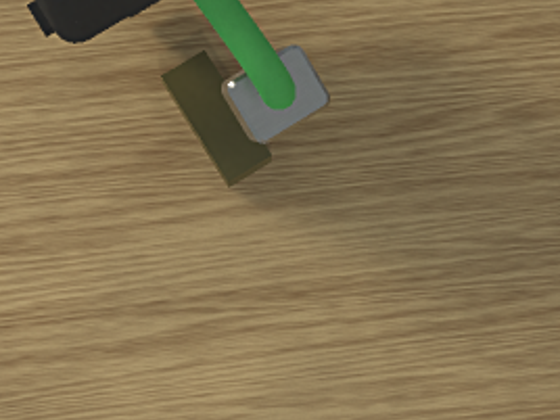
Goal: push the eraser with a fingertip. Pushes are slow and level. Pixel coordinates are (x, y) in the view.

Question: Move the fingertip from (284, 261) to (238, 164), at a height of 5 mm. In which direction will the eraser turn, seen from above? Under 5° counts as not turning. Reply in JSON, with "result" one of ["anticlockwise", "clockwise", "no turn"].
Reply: {"result": "no turn"}
